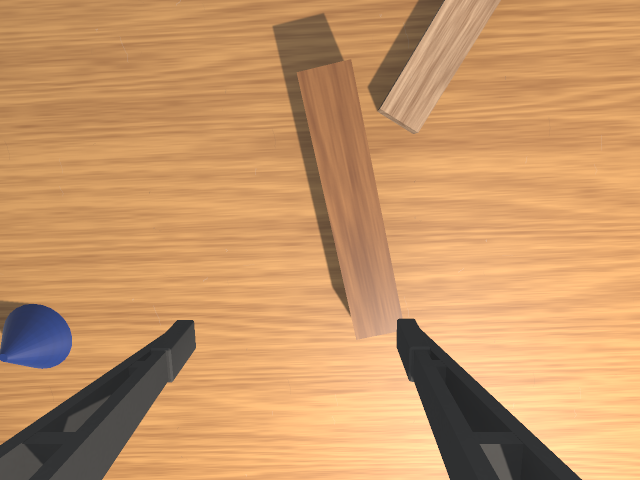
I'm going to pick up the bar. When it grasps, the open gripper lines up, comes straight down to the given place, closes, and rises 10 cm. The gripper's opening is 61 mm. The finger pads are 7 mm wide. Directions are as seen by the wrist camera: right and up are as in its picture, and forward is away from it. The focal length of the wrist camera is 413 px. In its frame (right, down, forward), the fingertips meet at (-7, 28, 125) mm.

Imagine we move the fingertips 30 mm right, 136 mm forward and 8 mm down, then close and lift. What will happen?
It's held firmly, and lifts cleanly.
